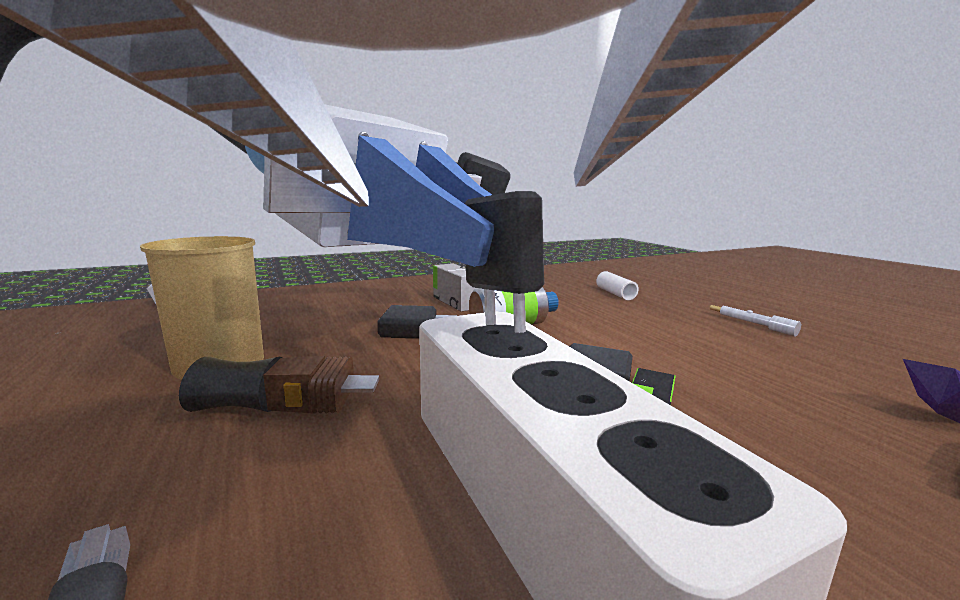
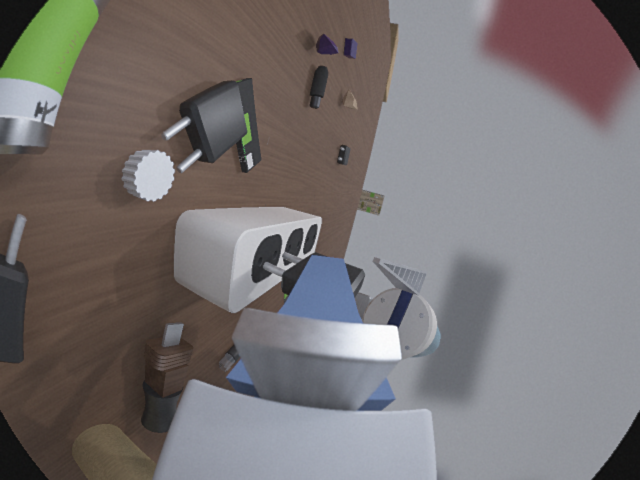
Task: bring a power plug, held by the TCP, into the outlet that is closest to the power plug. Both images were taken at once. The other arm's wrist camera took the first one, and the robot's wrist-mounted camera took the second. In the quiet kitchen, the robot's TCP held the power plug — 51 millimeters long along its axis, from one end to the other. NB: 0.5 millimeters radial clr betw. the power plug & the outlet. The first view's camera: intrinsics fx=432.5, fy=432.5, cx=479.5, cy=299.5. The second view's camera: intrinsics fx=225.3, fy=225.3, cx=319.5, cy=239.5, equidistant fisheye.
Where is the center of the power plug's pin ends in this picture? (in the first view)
(504, 328)
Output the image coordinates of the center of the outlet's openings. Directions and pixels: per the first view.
(503, 339)
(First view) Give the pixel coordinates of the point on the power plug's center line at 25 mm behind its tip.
(502, 265)
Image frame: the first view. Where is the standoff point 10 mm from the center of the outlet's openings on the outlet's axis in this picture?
(504, 315)
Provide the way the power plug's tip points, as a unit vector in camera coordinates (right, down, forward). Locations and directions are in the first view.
[0.05, 0.99, 0.15]
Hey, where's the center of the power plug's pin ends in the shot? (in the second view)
(274, 259)
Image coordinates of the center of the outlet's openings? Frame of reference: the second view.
(268, 258)
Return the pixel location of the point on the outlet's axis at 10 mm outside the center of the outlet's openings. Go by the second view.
(282, 263)
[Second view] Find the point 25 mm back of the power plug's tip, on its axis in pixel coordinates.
(311, 275)
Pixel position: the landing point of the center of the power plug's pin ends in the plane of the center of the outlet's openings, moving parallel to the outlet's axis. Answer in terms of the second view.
(268, 257)
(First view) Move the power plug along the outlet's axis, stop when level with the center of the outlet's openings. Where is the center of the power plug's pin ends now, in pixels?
(504, 339)
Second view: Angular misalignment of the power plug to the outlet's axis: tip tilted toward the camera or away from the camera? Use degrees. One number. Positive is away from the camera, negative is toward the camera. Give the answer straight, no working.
7
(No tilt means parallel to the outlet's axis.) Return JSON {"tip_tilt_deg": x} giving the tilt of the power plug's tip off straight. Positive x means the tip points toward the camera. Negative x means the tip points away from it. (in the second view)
{"tip_tilt_deg": -7}
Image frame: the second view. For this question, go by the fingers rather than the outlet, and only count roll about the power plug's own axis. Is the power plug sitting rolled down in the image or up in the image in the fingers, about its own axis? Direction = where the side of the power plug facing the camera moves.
up
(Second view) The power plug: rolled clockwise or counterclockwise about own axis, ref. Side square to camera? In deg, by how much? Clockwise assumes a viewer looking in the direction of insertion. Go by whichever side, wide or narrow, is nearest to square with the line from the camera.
32 degrees counterclockwise
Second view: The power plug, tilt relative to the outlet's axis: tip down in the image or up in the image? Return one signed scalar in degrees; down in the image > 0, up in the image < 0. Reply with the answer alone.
-3
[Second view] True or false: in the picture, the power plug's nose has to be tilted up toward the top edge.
False
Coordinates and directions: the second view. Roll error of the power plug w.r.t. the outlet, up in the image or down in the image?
down
